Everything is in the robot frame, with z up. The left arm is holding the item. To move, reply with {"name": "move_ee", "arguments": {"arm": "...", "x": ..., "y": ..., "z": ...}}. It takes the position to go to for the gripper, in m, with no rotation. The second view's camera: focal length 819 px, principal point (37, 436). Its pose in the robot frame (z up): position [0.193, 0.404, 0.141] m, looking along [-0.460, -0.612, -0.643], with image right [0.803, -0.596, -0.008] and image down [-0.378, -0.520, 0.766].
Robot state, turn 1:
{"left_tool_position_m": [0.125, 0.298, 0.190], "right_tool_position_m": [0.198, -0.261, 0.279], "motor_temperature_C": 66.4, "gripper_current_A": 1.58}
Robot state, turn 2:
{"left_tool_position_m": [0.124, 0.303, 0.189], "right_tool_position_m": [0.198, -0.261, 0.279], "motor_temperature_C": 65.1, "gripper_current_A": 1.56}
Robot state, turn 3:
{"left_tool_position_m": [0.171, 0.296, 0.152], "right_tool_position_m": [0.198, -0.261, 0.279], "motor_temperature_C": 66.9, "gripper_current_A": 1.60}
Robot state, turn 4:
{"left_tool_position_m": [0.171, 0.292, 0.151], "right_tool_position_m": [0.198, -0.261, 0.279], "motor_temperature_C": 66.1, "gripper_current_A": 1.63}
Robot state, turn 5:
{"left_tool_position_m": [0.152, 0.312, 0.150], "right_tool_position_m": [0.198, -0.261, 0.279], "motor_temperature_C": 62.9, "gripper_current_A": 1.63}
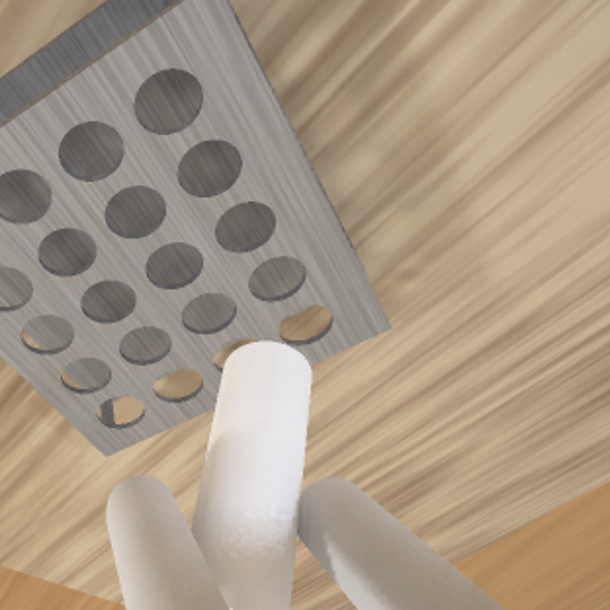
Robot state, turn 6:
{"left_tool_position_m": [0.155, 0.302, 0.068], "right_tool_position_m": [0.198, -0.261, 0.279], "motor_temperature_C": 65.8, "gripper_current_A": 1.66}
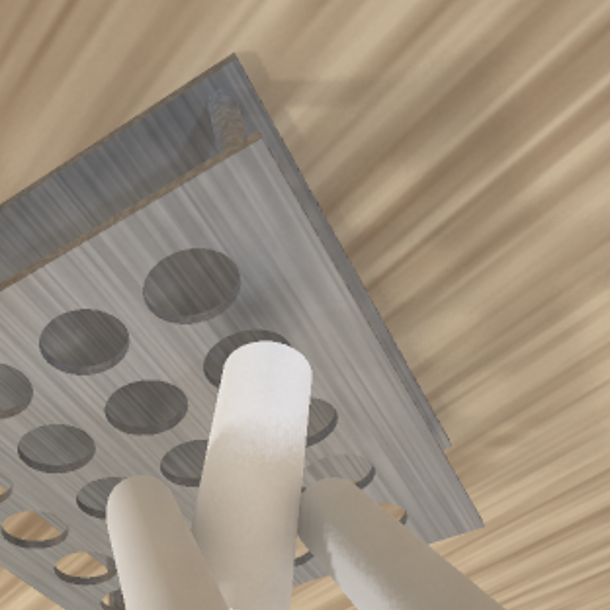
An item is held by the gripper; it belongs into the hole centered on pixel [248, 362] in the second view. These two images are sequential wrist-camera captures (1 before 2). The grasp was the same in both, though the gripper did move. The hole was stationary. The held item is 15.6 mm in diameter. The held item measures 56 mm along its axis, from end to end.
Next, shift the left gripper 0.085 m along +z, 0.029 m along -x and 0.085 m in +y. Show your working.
Now at [0.155, 0.302, 0.068]
Move by [-0.029, 0.085, 0.085]
x: 0.155 - 0.029 = 0.126
y: 0.302 + 0.085 = 0.387
z: 0.068 + 0.085 = 0.153
Final answer: {"name": "move_ee", "arguments": {"arm": "left", "x": 0.126, "y": 0.387, "z": 0.153}}
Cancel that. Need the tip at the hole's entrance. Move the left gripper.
{"name": "move_ee", "arguments": {"arm": "left", "x": 0.151, "y": 0.298, "z": 0.060}}
